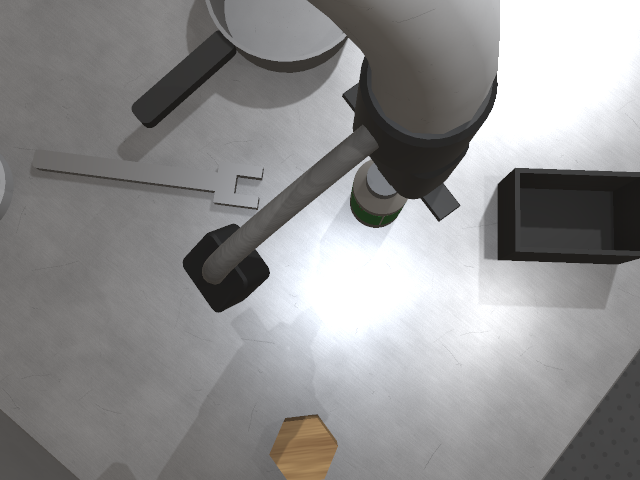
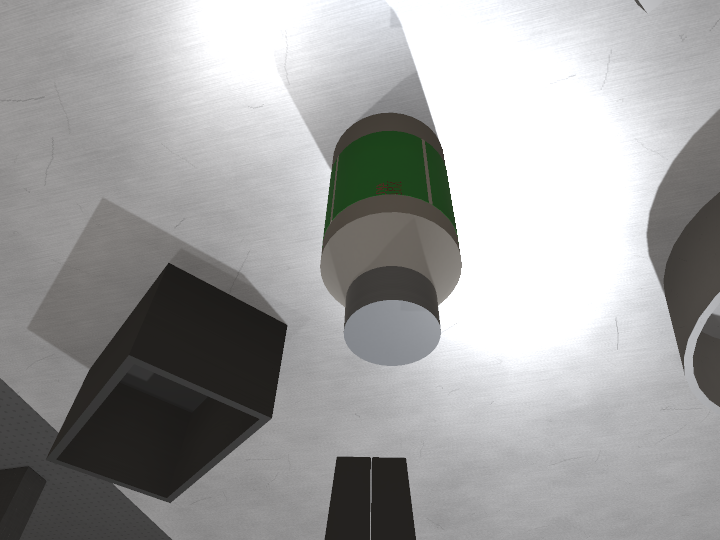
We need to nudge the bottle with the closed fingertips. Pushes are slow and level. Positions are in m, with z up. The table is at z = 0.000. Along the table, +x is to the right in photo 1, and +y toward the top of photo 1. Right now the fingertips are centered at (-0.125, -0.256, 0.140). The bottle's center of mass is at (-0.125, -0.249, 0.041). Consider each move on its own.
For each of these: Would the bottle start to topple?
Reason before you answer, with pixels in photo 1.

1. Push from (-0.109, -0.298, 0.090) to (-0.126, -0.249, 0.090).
Center of mass: (379, 192)
Path: (407, 241) to (384, 177)
The push is 0.090 m up, and the edge of the base is 0.023 m past the center of mass.
Tipping takes table friction over about 0.3, and most tables have more.
Answer: Yes

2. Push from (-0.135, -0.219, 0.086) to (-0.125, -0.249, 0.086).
Center of mass: (379, 192)
Path: (371, 141) to (384, 179)
The push is 0.086 m up, and the edge of the base is 0.023 m past the center of mass.
Tipping takes table friction over about 0.3, and most tables have more.
Answer: Yes
